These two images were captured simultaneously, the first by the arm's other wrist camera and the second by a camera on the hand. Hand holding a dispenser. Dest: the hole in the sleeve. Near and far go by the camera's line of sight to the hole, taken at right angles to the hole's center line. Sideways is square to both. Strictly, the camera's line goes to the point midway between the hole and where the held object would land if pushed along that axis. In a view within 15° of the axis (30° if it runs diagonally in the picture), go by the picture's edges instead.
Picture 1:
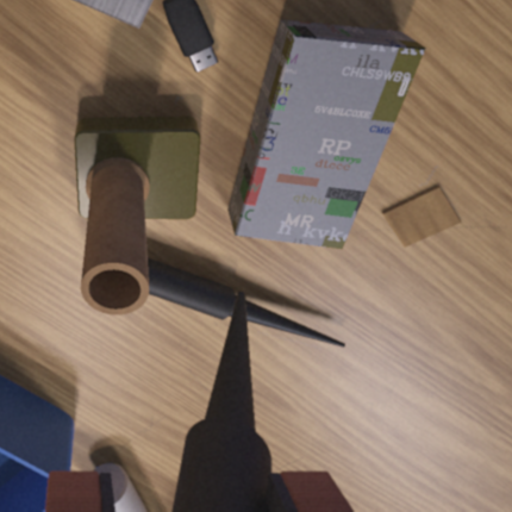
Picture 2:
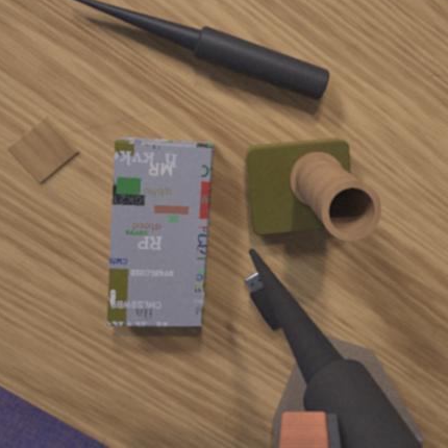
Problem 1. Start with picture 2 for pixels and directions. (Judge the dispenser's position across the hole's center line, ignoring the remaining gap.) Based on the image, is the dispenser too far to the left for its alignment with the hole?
Yes

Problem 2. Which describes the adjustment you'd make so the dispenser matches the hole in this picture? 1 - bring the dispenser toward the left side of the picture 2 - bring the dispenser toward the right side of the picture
2

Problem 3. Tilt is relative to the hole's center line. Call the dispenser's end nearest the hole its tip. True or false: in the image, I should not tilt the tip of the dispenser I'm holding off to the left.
True

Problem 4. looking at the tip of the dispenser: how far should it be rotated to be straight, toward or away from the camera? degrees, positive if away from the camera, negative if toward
+17°

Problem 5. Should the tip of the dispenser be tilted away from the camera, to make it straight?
Yes

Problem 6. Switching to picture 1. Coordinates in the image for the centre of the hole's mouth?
[114, 289]

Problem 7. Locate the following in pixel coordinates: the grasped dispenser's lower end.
[241, 294]

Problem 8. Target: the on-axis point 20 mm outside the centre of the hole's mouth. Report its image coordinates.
[113, 345]

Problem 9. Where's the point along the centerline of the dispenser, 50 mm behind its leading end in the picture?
[228, 437]

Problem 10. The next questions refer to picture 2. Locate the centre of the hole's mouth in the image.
[351, 210]

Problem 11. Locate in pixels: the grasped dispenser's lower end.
[251, 251]

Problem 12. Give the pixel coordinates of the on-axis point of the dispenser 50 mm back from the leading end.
[328, 377]

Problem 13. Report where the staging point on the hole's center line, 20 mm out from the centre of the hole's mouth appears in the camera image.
[371, 228]

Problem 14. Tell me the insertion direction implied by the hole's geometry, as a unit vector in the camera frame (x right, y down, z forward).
[-0.12, -0.09, 0.99]

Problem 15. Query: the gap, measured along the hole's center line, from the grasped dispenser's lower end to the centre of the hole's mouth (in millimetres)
7.9 mm

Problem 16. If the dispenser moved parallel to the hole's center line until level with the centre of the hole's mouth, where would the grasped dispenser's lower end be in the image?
[250, 243]

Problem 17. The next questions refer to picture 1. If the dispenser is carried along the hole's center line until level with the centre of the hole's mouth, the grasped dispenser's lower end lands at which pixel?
[236, 274]

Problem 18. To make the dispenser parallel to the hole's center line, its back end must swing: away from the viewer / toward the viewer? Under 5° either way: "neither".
away

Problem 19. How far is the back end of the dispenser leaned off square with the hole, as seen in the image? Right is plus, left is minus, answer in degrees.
-11°

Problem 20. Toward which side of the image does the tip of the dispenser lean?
Right

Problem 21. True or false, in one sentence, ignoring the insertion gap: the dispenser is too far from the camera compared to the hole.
False, it is not too far from the camera.

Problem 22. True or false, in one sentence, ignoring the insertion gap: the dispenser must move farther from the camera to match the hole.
True, it must move farther from the camera.
